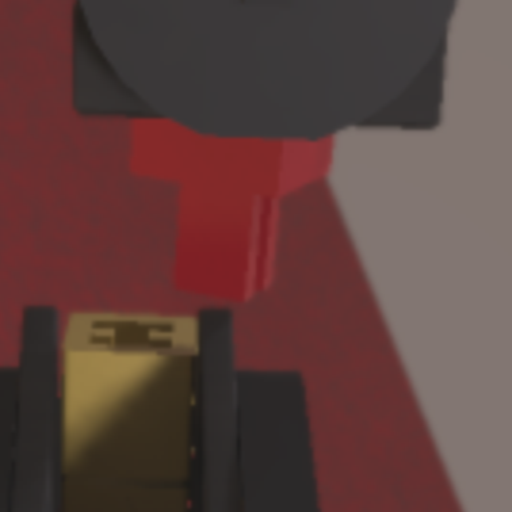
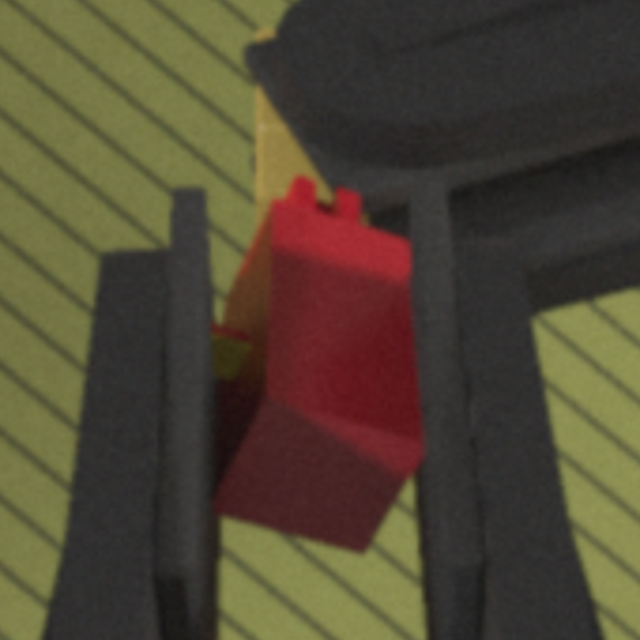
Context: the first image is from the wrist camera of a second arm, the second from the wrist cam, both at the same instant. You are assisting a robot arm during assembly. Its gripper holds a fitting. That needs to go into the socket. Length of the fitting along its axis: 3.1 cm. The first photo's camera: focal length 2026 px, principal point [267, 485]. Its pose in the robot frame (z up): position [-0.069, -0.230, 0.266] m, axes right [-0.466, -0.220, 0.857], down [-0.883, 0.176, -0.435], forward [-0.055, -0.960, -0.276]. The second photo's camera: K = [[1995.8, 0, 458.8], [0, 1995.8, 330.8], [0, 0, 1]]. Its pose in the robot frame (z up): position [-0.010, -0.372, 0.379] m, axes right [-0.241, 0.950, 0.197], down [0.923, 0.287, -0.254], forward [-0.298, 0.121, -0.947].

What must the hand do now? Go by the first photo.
Tilt the fitting's back end 2° to the left, pivoting on its tip. Roll it 22° anticlockwise, as seen from its back end. Move the fitting 0.6 cm to the left. Then guide it straight in.

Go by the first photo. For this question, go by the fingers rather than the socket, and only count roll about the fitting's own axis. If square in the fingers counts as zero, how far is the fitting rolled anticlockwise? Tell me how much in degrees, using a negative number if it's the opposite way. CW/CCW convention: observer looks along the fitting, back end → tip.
-23

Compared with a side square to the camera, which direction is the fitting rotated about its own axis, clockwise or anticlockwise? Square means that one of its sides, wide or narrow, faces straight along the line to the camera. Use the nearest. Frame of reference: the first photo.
clockwise
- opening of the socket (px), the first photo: [131, 333]
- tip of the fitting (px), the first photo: [222, 288]
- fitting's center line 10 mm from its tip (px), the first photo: [235, 145]
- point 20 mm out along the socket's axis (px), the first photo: [139, 45]
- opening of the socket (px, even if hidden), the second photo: [312, 240]
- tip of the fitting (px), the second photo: [314, 208]
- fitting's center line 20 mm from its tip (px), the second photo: [316, 374]
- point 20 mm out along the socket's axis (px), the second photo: [318, 410]
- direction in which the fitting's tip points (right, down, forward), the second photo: [-0.06, -0.63, 0.77]
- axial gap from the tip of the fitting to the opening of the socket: 0.4 cm
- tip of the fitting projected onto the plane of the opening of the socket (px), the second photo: [313, 180]
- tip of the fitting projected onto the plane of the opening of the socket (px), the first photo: [220, 337]

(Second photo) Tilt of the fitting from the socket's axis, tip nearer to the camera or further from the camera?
further
